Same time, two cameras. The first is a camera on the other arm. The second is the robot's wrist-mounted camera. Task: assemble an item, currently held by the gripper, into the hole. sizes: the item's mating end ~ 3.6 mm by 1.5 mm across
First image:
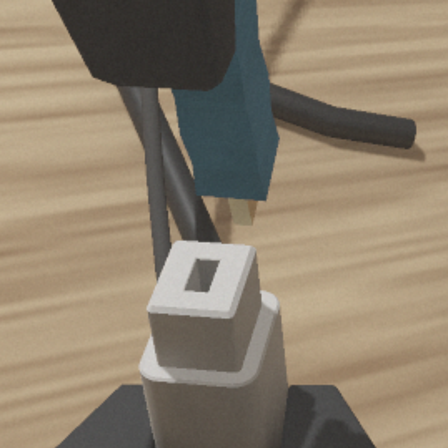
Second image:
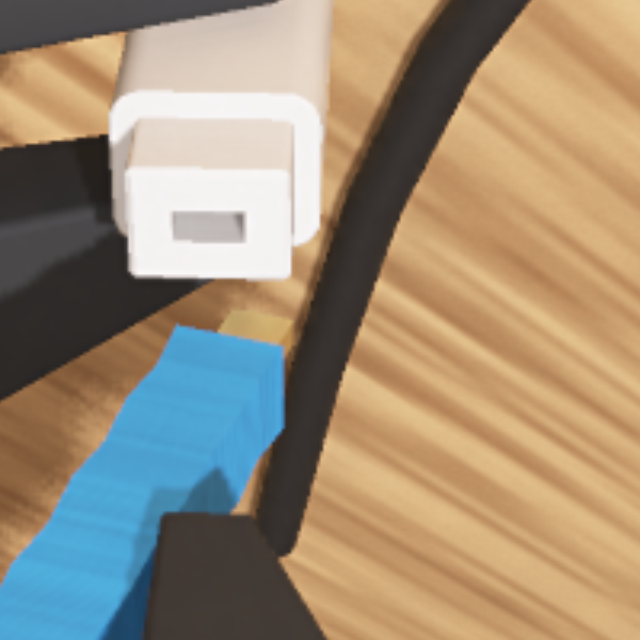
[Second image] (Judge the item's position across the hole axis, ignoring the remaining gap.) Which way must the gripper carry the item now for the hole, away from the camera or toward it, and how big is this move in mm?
Toward the camera, 3.1 mm.
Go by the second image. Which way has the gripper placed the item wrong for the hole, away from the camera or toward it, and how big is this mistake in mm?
Away from the camera, 3.1 mm.
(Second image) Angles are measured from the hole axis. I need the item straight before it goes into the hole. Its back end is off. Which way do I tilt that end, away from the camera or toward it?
Toward the camera.
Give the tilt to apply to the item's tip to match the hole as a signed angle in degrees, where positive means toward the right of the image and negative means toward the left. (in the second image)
-17°
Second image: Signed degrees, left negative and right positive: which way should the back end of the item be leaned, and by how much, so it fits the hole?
+17°
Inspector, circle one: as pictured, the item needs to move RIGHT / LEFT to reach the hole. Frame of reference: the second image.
Left
